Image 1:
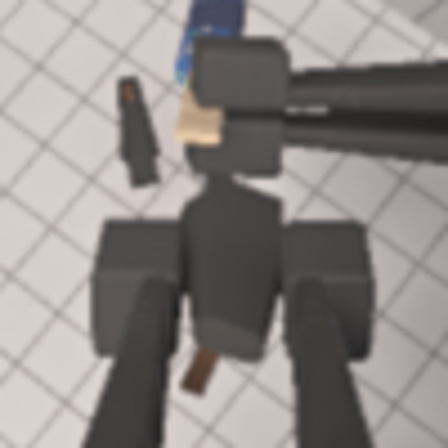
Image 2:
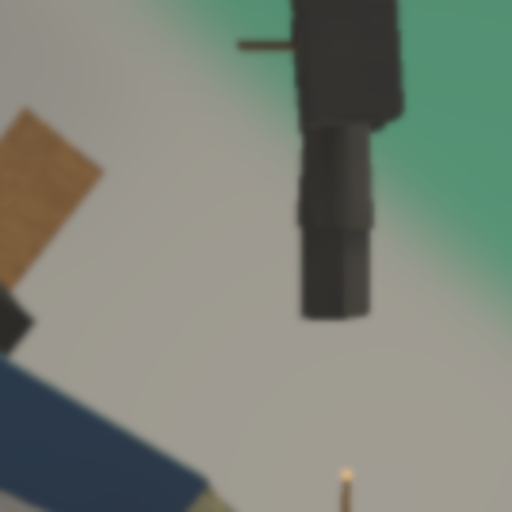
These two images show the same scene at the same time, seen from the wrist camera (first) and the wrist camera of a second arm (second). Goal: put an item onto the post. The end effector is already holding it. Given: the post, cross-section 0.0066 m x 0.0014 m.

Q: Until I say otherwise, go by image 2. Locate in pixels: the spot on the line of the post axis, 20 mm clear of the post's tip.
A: x=347, y=323
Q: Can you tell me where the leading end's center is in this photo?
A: x=335, y=317
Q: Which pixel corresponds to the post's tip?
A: x=346, y=474
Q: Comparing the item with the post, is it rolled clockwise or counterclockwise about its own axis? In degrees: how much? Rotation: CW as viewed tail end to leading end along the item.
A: 19° clockwise
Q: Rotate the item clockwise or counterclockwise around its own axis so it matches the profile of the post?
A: Counterclockwise
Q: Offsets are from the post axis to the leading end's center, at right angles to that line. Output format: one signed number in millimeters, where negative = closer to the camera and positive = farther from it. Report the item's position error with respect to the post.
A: -7
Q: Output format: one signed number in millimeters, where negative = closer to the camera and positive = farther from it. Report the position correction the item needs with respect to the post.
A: 7
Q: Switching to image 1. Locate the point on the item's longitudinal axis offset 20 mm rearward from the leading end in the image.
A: x=234, y=260
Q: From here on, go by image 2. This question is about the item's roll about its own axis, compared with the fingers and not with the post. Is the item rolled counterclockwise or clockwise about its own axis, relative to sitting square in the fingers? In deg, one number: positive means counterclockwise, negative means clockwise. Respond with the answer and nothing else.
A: -22
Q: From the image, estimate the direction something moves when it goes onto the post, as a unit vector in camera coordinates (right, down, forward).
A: [-0.02, 0.97, 0.22]
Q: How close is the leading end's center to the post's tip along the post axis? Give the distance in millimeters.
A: 21 mm
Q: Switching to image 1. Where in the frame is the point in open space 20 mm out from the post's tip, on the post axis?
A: x=188, y=183
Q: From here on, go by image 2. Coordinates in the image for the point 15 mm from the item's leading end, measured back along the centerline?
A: x=336, y=193
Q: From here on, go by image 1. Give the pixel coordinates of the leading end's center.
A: x=238, y=201
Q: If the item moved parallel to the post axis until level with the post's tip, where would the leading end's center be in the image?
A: x=241, y=151
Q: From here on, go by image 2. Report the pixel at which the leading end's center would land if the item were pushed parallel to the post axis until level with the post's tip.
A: x=334, y=485
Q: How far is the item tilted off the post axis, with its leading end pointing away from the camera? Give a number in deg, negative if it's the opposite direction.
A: 0
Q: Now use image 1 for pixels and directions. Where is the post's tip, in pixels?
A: x=196, y=137
